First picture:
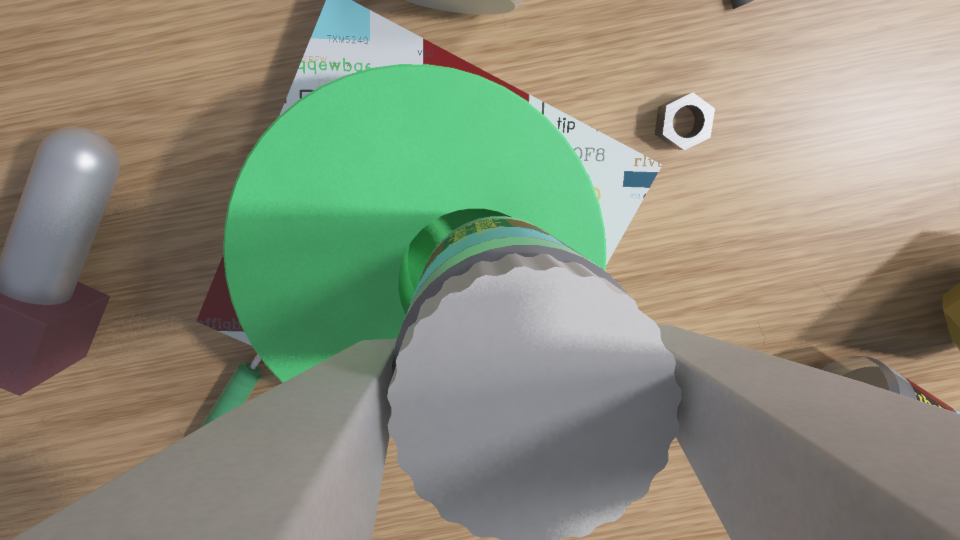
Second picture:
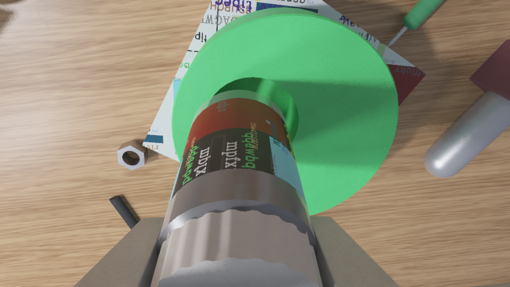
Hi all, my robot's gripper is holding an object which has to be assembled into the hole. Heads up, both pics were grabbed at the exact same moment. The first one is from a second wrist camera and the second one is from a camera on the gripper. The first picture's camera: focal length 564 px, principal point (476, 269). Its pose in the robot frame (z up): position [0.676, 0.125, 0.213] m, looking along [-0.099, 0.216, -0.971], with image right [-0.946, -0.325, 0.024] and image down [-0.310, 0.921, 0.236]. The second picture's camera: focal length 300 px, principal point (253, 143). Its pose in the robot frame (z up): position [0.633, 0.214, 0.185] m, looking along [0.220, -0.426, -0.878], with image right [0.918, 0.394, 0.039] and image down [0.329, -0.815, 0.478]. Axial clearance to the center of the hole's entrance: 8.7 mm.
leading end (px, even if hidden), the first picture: (497, 292)
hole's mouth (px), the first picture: (475, 285)
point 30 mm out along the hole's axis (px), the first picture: (478, 319)
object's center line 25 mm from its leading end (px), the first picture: (504, 314)
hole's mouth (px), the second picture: (252, 123)
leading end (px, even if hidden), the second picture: (239, 131)
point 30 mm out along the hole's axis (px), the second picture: (254, 157)
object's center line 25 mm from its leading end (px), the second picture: (239, 166)
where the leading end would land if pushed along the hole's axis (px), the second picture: (239, 123)
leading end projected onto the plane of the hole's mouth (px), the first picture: (495, 283)
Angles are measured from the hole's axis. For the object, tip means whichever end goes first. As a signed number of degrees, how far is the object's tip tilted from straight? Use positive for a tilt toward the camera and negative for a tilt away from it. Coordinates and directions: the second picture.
+4°
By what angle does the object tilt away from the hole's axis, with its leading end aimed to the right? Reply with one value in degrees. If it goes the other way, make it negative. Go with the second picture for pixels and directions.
1
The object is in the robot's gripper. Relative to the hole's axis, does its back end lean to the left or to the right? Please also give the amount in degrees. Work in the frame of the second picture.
1° left
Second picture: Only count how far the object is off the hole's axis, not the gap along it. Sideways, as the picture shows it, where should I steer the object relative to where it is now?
Further right
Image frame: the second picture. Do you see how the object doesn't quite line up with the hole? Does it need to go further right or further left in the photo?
It needs to go further right.
